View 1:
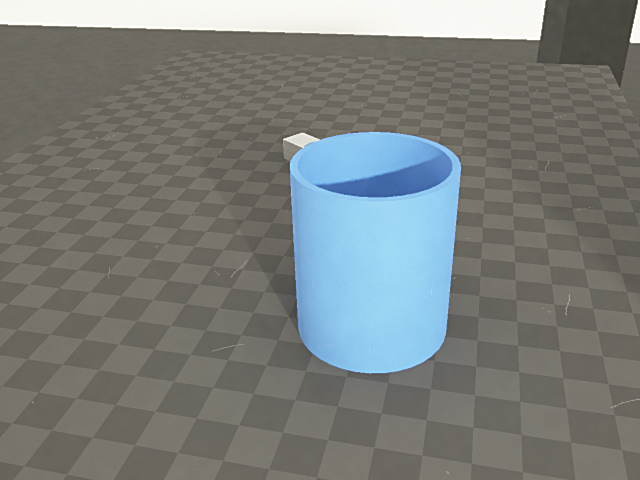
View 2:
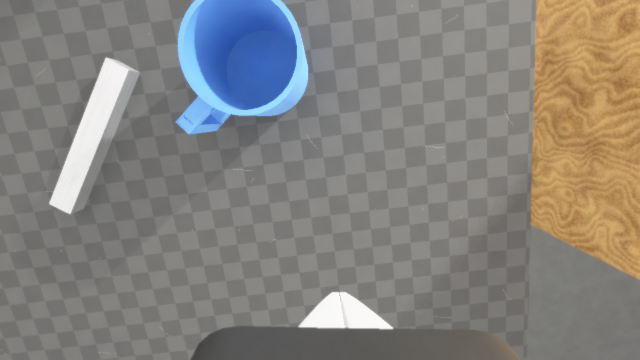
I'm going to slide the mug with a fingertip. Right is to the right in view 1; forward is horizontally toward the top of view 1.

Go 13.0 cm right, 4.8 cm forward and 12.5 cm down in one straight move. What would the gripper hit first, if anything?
The mug
